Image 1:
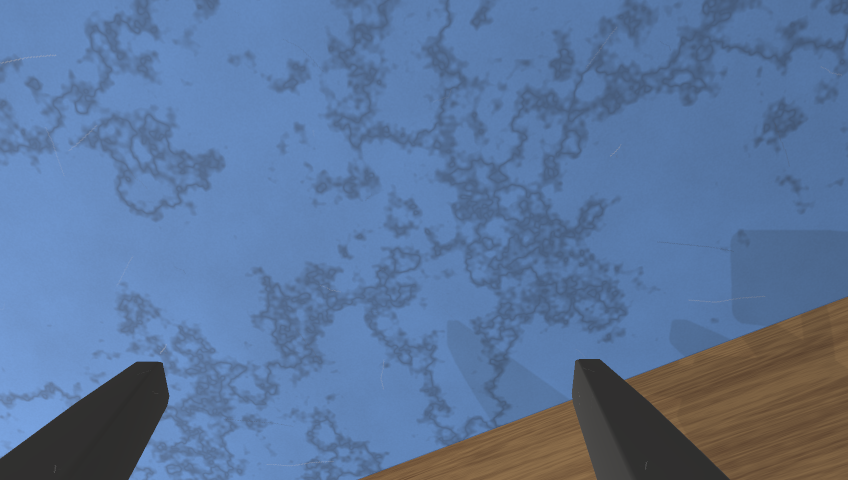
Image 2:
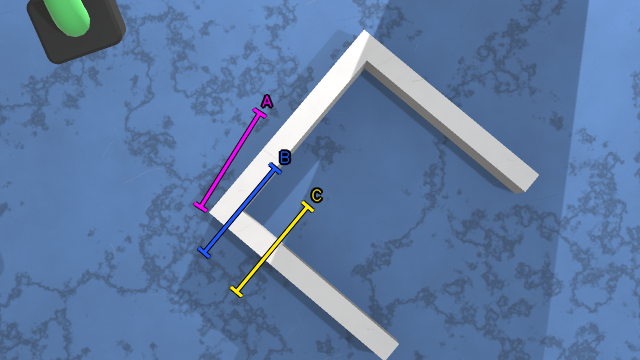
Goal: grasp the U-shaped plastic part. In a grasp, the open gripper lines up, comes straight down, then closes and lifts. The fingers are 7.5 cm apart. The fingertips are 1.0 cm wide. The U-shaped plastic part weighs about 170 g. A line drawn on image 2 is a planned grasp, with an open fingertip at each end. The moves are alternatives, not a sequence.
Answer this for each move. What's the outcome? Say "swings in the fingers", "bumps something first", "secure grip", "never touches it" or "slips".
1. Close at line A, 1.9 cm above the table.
never touches it
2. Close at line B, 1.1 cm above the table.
bumps something first
